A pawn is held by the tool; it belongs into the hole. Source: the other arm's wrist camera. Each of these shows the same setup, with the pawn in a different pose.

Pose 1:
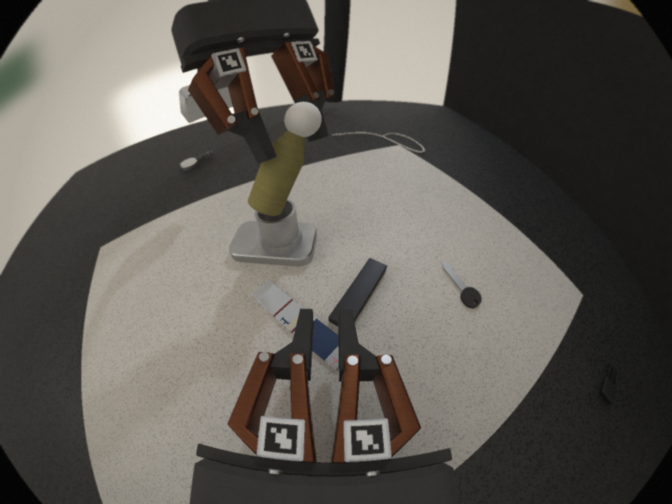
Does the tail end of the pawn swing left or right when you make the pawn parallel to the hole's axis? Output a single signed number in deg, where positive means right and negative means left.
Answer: -31.7
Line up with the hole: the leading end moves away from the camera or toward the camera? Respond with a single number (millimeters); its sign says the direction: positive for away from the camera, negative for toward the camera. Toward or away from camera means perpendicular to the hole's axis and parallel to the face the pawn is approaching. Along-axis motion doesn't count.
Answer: 5
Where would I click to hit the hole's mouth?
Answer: (274, 209)
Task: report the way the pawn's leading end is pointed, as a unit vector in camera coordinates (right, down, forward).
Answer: [-0.46, 0.77, 0.44]

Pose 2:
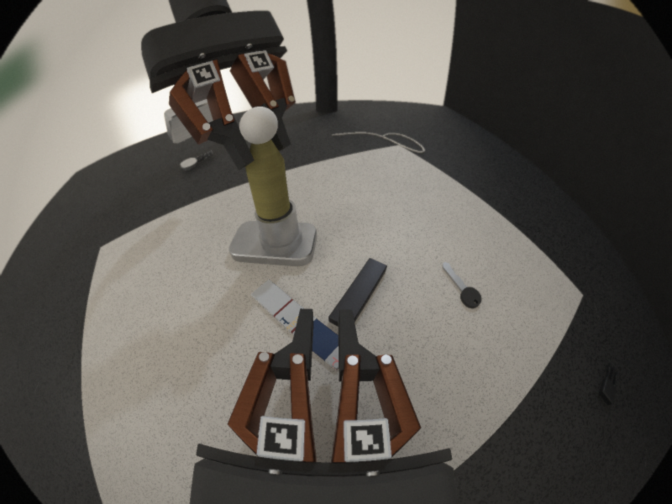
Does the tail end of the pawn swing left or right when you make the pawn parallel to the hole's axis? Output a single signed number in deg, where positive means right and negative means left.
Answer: -0.8
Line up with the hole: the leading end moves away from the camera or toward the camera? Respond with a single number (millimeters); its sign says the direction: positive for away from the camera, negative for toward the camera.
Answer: -2
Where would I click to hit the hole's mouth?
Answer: (274, 209)
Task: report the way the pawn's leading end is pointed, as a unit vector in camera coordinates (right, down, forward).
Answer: [-0.02, 0.65, 0.76]

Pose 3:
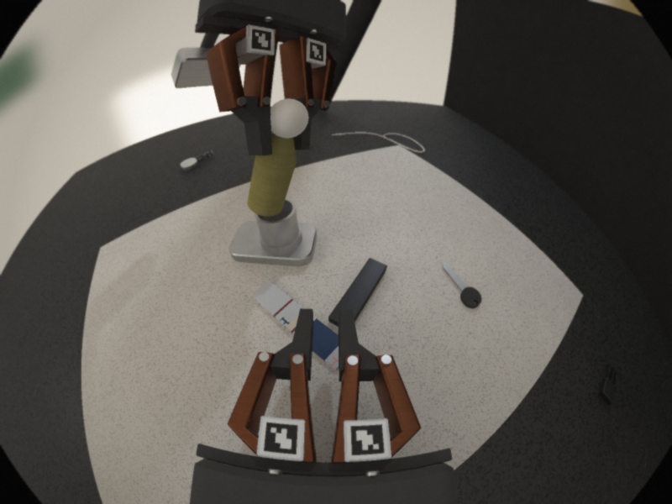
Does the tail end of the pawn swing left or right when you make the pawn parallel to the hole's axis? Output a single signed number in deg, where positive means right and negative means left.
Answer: -20.1
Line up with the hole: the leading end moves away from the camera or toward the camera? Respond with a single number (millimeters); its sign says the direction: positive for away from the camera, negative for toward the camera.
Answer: 3
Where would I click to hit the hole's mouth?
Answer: (274, 209)
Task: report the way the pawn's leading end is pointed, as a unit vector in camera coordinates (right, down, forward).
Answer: [-0.36, 0.63, 0.69]
